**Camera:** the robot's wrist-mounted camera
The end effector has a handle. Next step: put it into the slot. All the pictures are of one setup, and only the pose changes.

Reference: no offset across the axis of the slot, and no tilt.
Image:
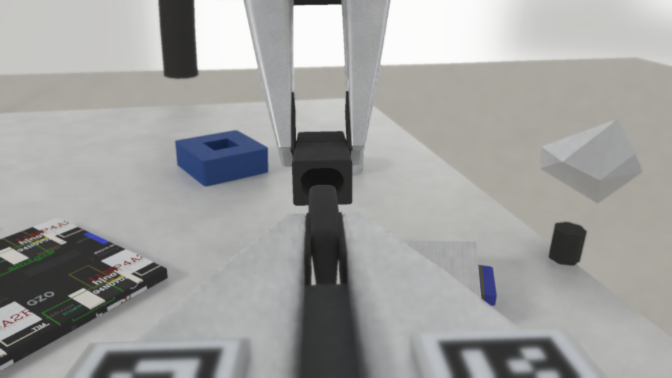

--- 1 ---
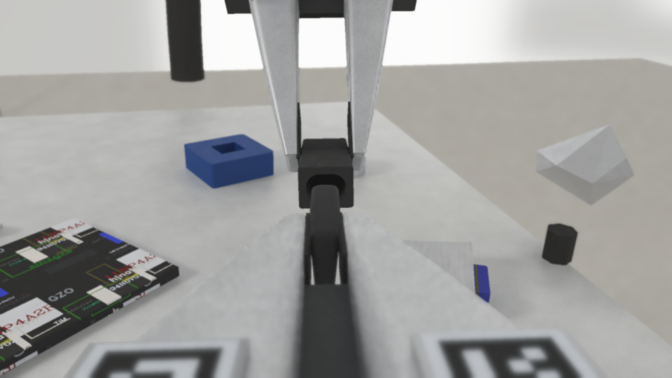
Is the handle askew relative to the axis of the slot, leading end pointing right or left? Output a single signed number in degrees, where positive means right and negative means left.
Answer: 0

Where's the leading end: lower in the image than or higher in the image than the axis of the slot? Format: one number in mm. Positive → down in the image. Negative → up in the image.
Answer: -6.0

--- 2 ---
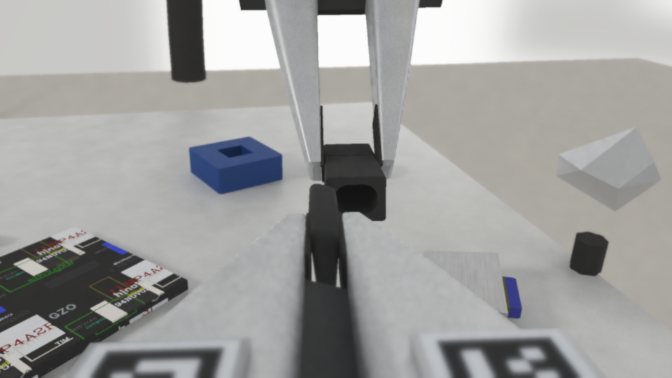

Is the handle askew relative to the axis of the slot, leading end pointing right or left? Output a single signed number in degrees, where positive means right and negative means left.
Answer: 0

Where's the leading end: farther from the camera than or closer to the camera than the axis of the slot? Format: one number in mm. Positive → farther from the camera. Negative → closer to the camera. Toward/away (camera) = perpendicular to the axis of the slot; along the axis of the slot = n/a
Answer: -6.6

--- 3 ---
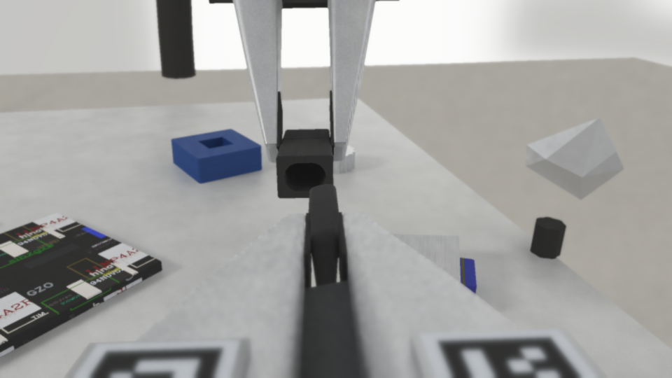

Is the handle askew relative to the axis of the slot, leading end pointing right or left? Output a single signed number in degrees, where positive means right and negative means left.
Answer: 0

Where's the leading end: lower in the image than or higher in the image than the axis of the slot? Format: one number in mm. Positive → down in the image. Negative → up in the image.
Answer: -1.0

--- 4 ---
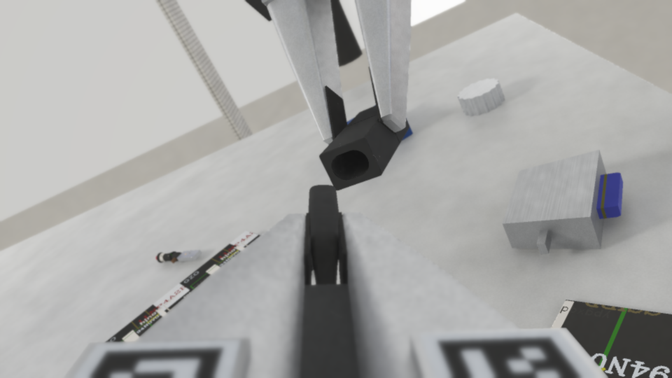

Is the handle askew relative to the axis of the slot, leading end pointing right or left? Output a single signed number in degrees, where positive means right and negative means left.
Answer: -18

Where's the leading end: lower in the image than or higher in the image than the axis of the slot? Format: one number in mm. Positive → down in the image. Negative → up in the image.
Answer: -2.9

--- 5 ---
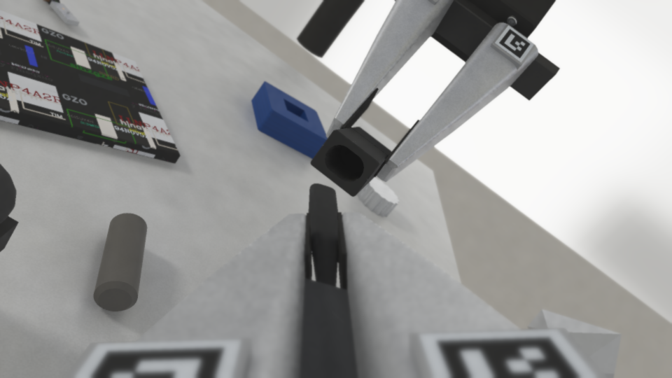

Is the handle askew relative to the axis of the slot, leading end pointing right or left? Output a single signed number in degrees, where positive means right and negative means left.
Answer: -12

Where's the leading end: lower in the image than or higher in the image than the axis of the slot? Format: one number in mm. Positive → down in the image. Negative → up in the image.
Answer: 7.0

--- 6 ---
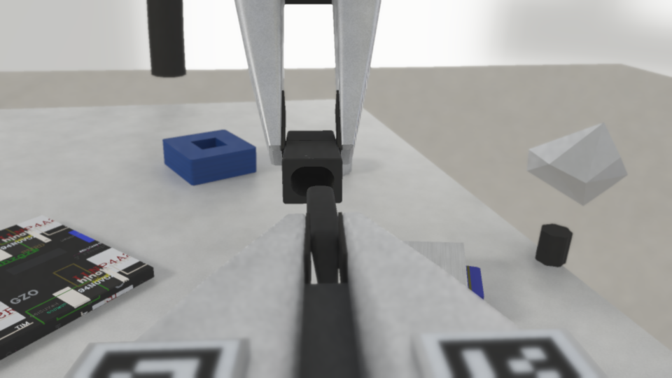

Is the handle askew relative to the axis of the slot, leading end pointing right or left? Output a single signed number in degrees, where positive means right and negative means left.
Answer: 0

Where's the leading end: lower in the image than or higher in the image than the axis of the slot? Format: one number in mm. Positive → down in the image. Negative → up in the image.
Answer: 1.1

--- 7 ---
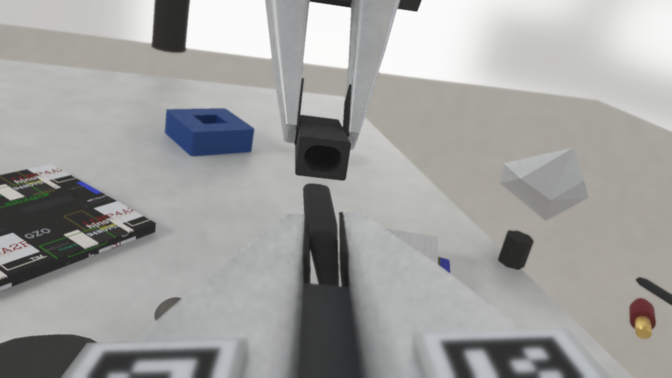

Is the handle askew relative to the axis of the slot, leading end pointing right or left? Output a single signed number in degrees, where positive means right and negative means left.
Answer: 0

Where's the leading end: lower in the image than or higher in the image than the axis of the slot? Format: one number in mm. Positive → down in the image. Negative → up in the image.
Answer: 1.0
